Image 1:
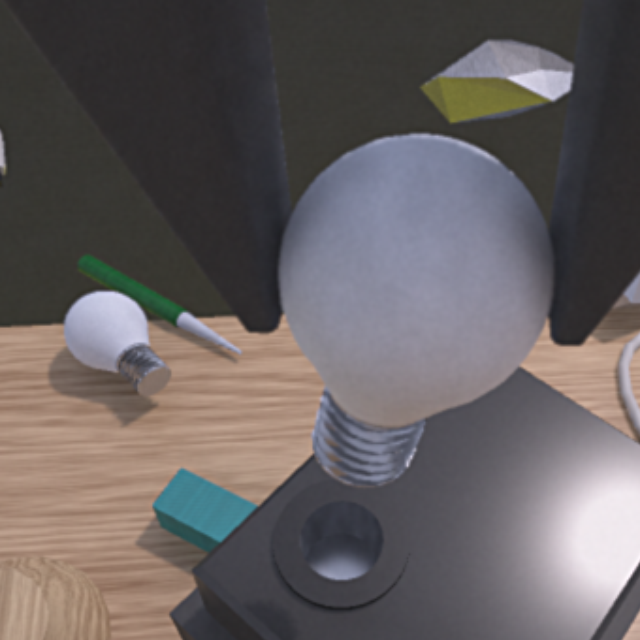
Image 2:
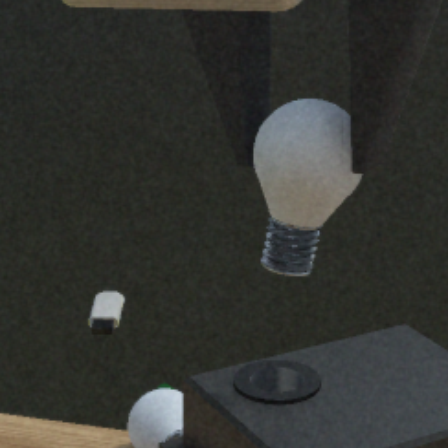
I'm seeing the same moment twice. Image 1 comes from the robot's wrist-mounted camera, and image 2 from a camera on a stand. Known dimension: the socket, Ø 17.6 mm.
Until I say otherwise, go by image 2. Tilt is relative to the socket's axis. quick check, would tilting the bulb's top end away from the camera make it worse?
yes

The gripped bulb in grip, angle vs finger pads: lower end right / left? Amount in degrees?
14 degrees left

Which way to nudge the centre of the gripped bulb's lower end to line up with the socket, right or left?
Left

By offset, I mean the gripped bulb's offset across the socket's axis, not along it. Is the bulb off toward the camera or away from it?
toward

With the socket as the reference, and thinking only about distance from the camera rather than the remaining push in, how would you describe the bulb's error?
Closer to the camera than the target

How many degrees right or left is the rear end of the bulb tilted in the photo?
10° right.

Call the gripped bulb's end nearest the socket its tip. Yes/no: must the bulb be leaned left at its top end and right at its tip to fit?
yes
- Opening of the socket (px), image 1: (342, 539)
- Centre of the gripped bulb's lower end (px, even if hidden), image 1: (361, 447)
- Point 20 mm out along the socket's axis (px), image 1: (343, 495)
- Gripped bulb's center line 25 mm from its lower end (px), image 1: (394, 344)
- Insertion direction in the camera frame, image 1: [-0.06, 0.61, 0.79]
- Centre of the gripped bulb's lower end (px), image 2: (285, 267)
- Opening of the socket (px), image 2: (277, 379)
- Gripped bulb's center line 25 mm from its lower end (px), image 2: (301, 193)
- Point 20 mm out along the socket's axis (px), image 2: (278, 323)
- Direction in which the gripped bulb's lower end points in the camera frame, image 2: [-0.20, 0.95, 0.25]
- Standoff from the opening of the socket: 40.8 mm
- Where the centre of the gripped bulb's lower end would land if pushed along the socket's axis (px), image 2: (283, 383)
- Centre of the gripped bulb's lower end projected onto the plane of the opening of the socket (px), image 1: (354, 547)

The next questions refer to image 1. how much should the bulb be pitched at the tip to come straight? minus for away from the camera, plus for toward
-6°

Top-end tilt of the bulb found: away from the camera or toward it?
The top end is tilted 6° away from the camera.
